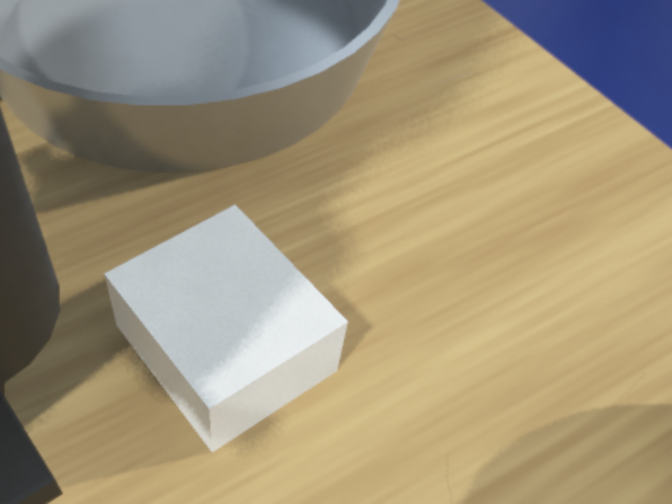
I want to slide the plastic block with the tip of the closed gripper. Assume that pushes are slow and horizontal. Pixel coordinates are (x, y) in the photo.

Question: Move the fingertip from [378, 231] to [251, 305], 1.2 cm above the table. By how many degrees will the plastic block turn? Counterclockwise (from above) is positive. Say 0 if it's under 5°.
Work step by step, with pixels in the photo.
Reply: In the photo, it goes mostly left.
The center of mass is at [224, 323].
The push's line passes through the center of mass.
Pushing left, through the center of mass, slides it with almost no turn.
Answer: 0
